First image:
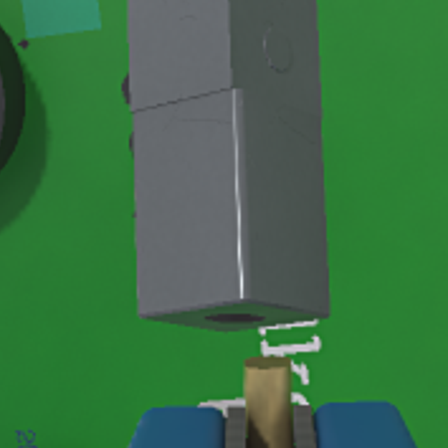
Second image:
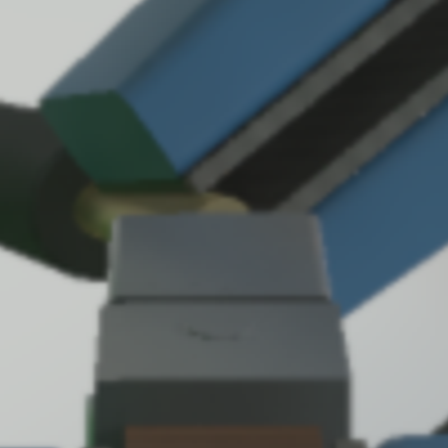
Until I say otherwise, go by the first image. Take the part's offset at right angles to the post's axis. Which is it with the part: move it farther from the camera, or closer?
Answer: Move it closer to the camera, 3.3 mm.
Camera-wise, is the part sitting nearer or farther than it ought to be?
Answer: farther
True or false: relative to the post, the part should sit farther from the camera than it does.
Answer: False
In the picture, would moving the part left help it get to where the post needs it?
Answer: No
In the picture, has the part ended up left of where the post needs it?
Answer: Yes
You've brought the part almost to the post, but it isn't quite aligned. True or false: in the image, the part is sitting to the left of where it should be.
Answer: True
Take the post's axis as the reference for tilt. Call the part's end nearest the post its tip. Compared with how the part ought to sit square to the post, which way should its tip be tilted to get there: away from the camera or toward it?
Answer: Away from the camera
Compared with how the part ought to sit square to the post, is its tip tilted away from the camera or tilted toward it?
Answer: Toward it
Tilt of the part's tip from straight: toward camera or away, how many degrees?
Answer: Toward, 19°
